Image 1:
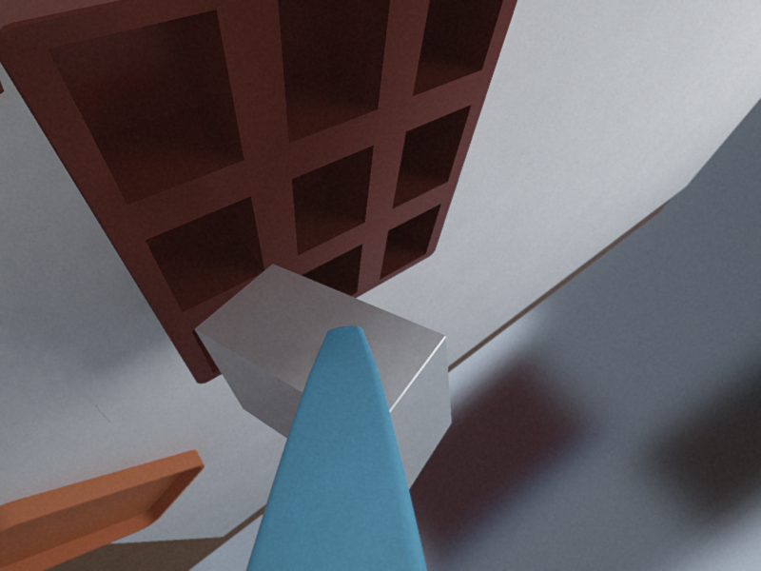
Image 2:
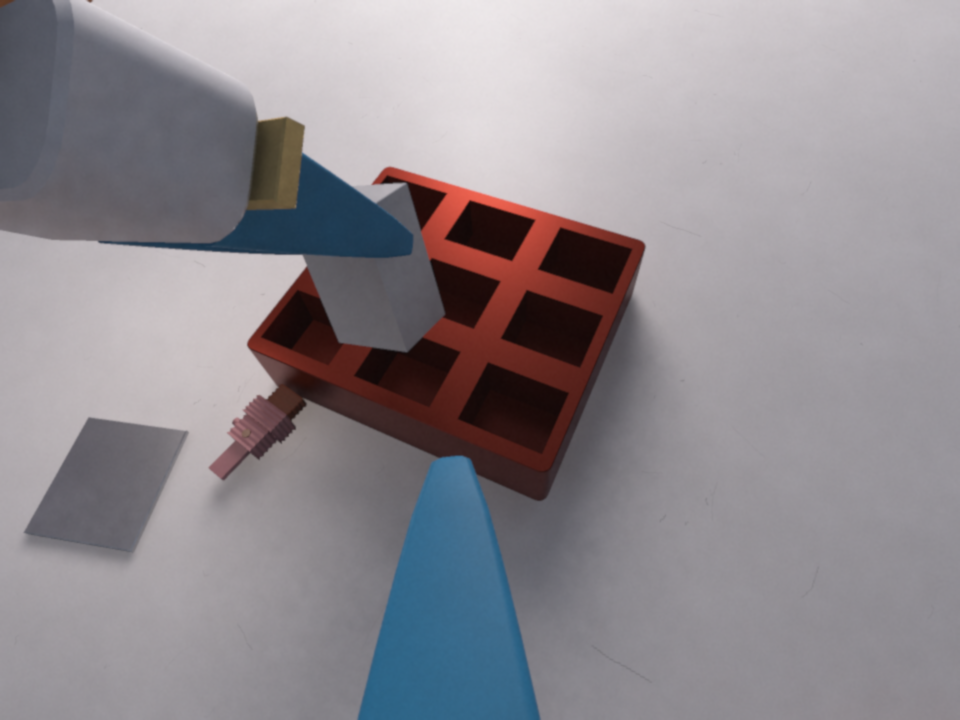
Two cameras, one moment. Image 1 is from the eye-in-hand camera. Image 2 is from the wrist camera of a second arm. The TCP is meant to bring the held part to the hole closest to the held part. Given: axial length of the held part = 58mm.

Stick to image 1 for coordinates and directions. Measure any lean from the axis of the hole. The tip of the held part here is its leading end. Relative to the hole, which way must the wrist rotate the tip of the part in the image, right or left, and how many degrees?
Right, 21 degrees

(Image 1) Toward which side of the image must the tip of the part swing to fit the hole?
Right

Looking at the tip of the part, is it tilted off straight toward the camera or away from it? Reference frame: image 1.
Away

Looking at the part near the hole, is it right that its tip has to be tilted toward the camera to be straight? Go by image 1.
Yes

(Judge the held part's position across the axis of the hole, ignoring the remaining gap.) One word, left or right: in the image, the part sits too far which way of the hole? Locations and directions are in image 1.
left

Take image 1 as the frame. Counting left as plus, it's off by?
2.5 mm
